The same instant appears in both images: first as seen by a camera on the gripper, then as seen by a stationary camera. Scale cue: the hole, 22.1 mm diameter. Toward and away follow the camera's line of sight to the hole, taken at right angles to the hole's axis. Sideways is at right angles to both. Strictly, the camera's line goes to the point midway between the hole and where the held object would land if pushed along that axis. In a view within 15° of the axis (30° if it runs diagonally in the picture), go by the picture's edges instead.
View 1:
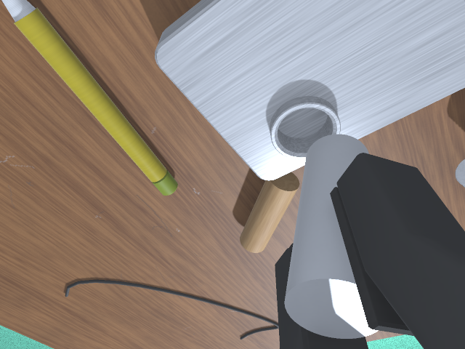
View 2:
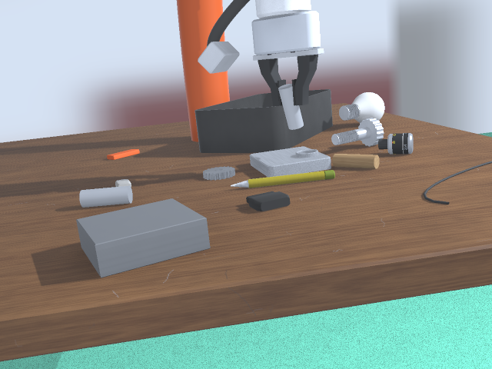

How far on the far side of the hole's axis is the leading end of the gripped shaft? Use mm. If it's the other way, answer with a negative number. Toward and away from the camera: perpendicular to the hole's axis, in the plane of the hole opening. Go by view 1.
-9.9
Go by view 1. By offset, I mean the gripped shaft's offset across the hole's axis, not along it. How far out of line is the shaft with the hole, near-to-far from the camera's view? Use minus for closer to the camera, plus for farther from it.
-9.9 mm
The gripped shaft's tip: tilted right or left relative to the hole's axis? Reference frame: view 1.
Right
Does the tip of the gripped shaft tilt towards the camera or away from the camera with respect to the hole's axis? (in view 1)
Away
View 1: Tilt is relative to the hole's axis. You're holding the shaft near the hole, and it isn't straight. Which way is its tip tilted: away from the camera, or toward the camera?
away
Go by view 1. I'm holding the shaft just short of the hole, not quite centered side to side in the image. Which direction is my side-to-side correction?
Leftward.
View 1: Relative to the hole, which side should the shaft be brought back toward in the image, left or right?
Left
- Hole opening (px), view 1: x=305, y=133
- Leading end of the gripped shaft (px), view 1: x=336, y=160
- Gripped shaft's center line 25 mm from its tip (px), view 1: x=335, y=215
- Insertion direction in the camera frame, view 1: [0.00, -0.68, 0.73]
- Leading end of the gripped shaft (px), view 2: x=296, y=126
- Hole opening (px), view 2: x=306, y=151
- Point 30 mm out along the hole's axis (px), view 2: x=305, y=127
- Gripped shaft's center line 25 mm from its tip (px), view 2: x=291, y=107
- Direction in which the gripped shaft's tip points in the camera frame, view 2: [0.28, 0.87, 0.41]
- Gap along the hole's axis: 30.8 mm
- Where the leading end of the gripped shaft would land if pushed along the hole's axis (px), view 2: x=298, y=151
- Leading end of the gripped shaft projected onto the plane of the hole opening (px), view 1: x=318, y=107
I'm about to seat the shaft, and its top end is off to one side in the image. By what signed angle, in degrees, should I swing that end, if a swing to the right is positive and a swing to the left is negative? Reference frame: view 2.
9°
